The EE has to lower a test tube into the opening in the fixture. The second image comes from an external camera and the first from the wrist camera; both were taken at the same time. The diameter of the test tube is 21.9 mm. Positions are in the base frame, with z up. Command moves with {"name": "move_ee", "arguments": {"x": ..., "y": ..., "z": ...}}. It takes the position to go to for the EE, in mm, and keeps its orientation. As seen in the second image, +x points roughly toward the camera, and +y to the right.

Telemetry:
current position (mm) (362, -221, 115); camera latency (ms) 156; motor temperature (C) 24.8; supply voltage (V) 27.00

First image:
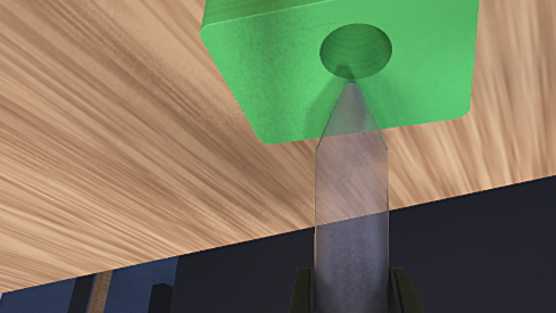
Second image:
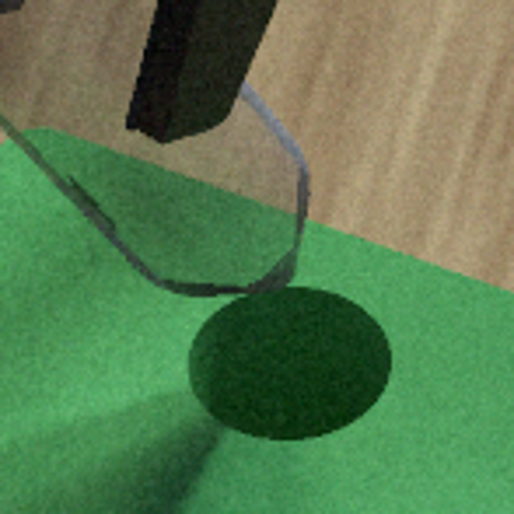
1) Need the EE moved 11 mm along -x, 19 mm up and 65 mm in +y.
{"name": "move_ee", "arguments": {"x": 351, "y": -156, "z": 134}}
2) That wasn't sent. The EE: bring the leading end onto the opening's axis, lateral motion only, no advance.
{"name": "move_ee", "arguments": {"x": 363, "y": -220, "z": 115}}
